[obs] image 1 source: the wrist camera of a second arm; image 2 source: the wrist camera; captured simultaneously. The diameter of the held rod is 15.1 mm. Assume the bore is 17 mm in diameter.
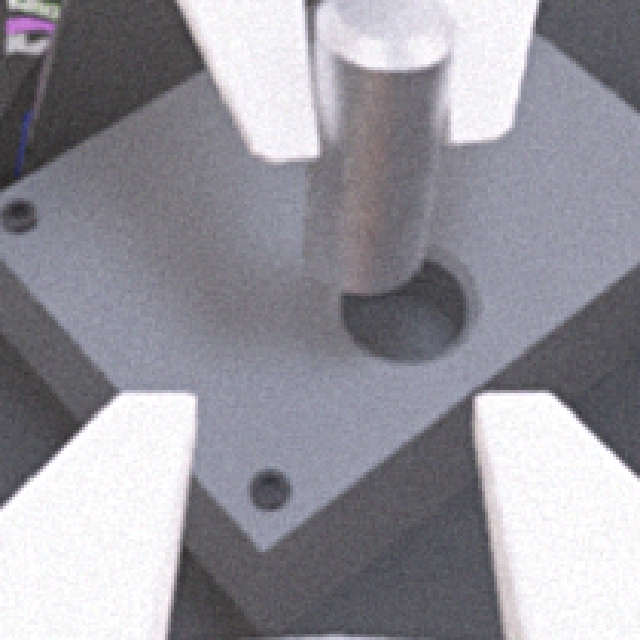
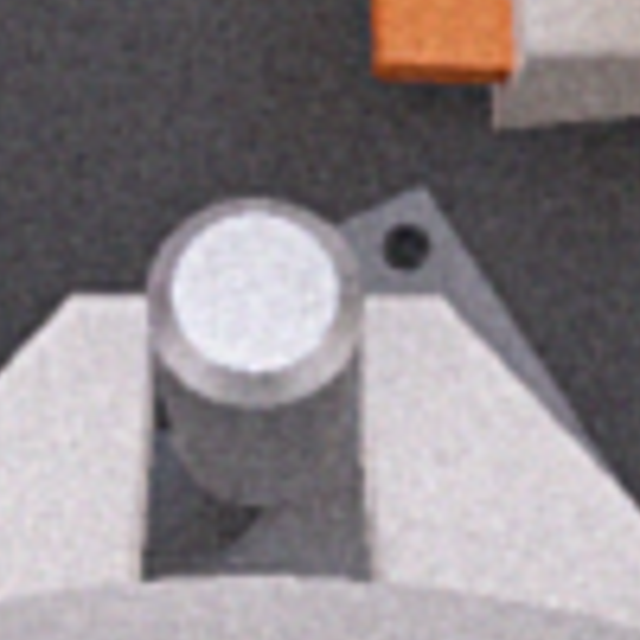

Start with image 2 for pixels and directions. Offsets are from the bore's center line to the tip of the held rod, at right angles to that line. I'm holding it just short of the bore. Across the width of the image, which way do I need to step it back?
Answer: To the left.
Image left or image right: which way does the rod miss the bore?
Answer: Image right
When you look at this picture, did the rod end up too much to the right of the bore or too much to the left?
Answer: right
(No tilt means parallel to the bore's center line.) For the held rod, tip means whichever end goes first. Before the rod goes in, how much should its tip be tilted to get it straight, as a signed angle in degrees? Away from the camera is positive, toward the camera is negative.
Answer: -7°
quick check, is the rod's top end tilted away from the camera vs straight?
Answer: no
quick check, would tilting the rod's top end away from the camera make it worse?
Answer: no
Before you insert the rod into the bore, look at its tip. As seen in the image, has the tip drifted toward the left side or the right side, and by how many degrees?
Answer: The right side, 3 degrees
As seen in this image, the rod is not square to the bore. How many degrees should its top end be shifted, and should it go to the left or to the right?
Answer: 3 degrees, to the right
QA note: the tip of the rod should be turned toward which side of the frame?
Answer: Left
